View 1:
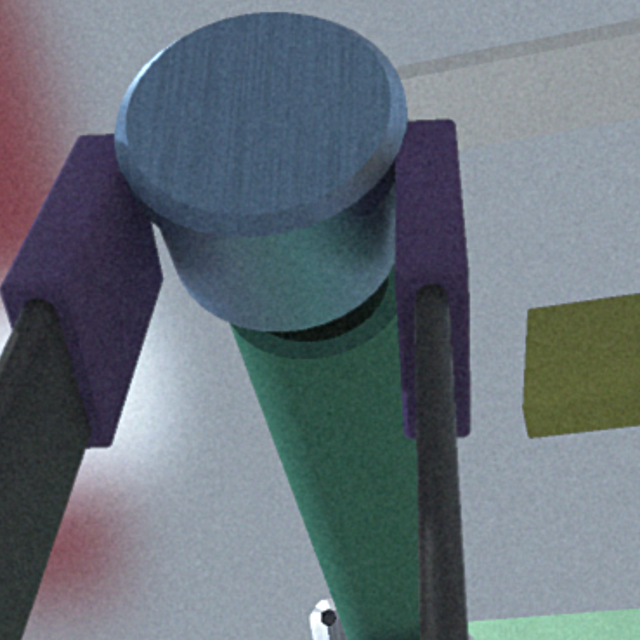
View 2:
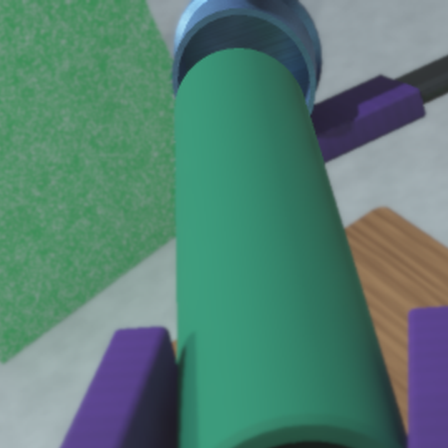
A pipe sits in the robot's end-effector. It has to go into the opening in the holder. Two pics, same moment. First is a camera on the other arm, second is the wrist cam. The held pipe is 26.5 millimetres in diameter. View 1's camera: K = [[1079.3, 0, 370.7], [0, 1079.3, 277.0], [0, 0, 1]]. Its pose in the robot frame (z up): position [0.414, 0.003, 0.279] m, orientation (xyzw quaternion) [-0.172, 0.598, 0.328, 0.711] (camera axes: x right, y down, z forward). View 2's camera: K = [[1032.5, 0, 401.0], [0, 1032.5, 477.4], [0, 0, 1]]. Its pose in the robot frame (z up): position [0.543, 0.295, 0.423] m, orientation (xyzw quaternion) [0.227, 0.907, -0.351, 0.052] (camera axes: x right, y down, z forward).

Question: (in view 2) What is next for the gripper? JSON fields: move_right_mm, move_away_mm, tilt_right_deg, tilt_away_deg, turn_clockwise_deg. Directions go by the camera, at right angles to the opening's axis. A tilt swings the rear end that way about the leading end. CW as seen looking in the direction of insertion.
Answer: {"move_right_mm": -0.5, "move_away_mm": -2.3, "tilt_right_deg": -6, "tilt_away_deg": 0, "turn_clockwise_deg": 0}
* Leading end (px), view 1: (314, 280)
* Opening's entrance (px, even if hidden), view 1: (286, 231)
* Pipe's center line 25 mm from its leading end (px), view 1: (339, 377)
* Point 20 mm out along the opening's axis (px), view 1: (304, 310)
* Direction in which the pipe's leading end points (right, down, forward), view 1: [-0.11, -0.61, -0.78]
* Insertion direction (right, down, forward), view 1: [-0.07, -0.54, -0.84]
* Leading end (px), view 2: (241, 116)
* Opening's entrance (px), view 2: (244, 84)
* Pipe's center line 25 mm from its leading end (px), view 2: (248, 163)
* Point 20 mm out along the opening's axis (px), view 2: (239, 115)
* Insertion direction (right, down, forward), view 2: [-0.07, -0.60, 0.79]
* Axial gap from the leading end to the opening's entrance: 13.3 mm
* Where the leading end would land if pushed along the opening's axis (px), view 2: (244, 96)
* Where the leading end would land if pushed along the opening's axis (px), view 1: (303, 225)

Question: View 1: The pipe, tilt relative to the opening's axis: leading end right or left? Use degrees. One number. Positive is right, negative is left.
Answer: -2
